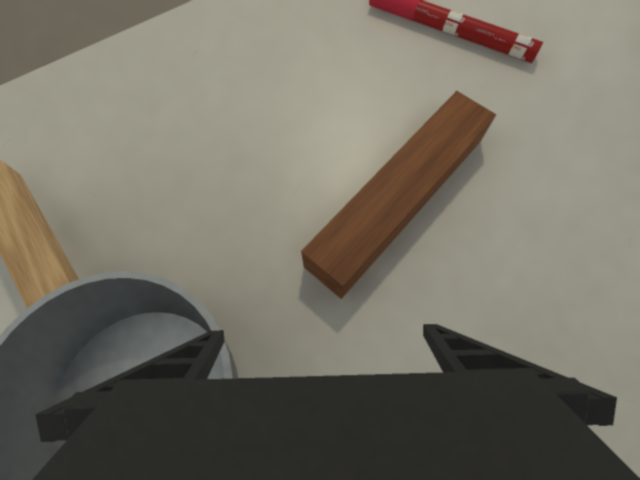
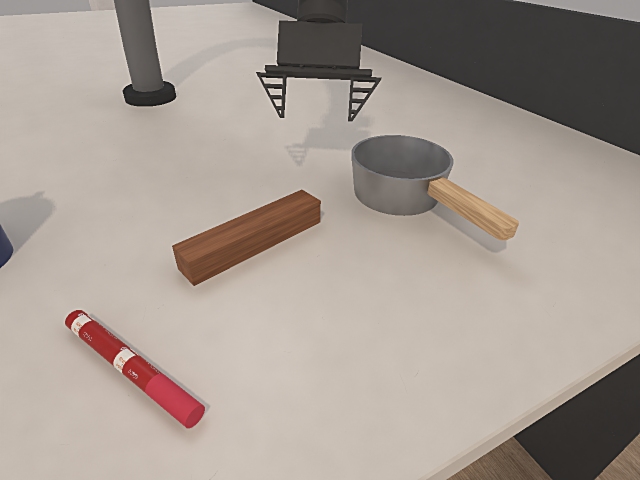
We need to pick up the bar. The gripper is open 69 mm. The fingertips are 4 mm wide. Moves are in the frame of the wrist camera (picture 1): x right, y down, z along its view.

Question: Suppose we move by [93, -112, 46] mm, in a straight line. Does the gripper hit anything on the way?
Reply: No.

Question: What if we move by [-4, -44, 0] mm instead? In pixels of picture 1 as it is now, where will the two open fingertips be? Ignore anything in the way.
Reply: [211, 209] and [410, 203]

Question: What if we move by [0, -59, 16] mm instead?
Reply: [234, 172] and [412, 167]
